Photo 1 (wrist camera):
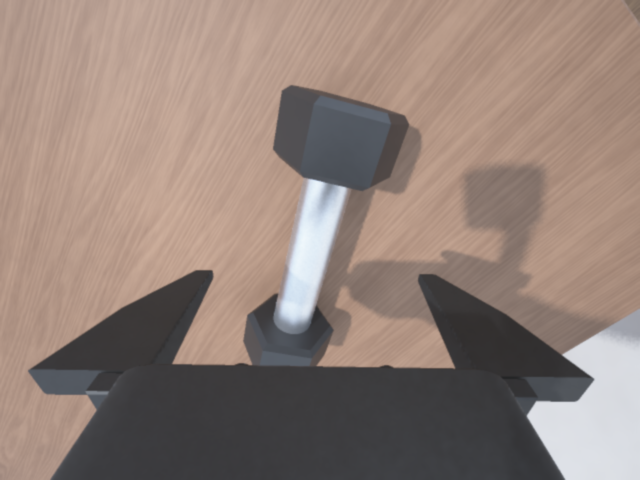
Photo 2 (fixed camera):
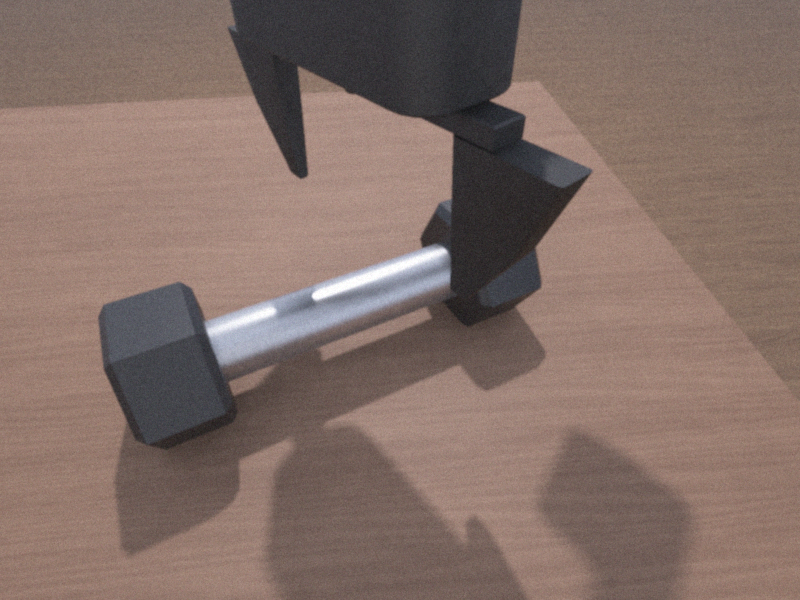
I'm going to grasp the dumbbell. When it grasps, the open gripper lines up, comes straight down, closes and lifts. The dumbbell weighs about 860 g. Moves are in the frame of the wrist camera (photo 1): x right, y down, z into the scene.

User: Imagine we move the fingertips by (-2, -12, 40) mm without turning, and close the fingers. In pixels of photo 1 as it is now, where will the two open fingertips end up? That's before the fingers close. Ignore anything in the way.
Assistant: (236, 243) and (390, 246)

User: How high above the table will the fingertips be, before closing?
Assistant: 20 mm

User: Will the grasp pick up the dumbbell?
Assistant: Yes.
